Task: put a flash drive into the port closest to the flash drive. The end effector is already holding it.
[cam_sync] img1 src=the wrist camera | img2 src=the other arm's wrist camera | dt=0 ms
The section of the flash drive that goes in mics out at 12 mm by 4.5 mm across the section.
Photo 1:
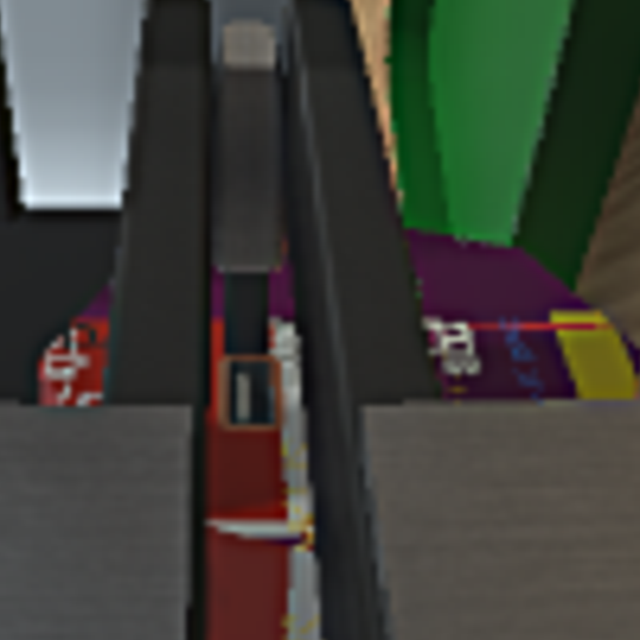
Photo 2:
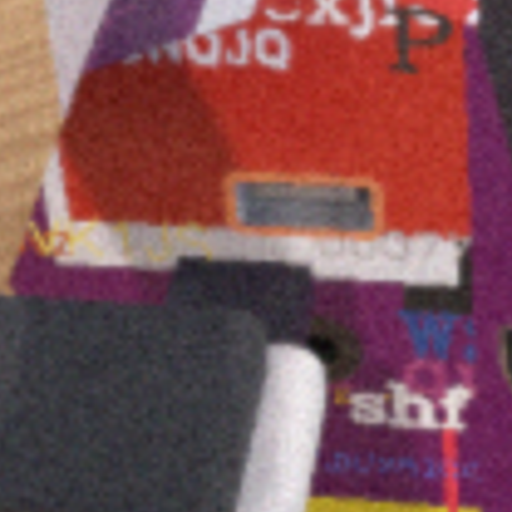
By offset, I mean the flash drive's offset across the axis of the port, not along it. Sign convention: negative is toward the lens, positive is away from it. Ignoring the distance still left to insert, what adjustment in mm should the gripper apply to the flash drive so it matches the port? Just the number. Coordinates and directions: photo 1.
3.4
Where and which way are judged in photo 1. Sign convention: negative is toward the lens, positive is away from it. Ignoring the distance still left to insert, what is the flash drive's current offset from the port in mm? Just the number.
-3.4
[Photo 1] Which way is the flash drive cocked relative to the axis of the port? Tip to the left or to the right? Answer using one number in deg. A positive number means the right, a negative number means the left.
0
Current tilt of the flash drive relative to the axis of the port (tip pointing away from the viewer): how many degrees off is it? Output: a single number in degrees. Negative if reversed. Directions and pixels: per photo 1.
0
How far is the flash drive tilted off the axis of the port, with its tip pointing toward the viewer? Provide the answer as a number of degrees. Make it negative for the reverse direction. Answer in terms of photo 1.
0
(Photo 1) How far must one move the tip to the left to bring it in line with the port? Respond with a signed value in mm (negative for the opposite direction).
-0.7
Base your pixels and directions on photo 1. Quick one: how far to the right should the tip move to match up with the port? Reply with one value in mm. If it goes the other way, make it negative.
0.7
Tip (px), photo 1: [245, 326]
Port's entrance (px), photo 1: [250, 391]
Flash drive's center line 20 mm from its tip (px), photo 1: [247, 164]
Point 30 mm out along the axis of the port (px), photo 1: [254, 159]
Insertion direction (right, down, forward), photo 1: [0.00, 0.90, 0.43]
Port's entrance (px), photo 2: [303, 206]
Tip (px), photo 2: [246, 277]
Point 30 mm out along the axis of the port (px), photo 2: [249, 442]
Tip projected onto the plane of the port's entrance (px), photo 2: [267, 196]
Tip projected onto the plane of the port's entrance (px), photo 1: [244, 409]
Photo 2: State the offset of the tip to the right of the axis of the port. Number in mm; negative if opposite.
-3.5
